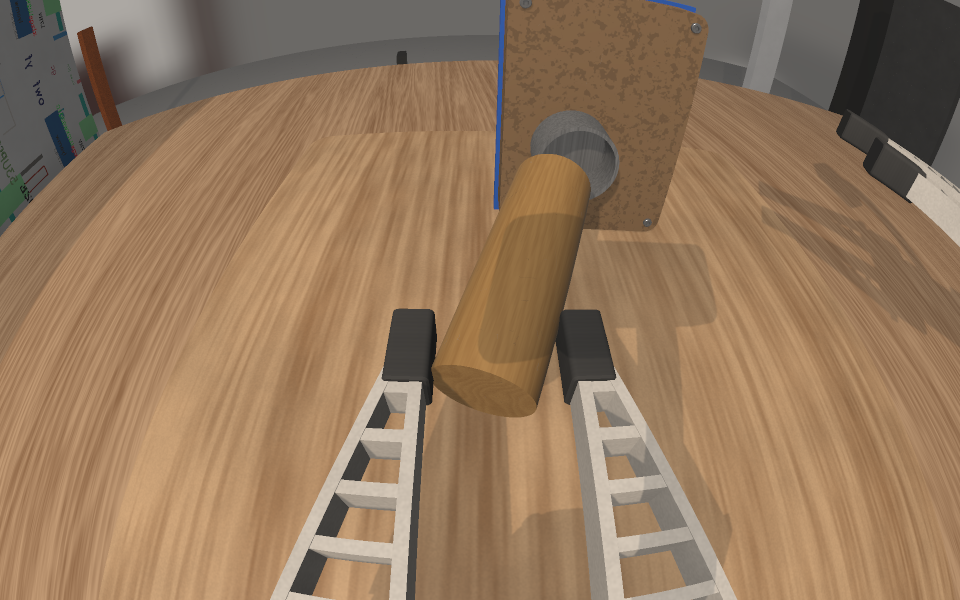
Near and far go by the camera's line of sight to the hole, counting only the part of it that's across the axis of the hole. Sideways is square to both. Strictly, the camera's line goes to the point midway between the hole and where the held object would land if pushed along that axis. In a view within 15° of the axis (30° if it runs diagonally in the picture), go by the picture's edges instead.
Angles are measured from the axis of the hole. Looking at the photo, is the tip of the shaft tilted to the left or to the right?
To the right.
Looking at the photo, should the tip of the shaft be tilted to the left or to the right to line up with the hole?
To the left.
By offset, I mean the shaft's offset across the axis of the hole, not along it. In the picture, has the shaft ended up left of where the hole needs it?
Yes
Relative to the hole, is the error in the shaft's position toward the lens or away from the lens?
Toward the lens
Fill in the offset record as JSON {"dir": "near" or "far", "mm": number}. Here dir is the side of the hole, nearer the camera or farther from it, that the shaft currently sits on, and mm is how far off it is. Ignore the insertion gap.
{"dir": "near", "mm": 5}
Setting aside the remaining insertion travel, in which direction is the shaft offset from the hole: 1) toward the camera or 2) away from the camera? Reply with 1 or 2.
1
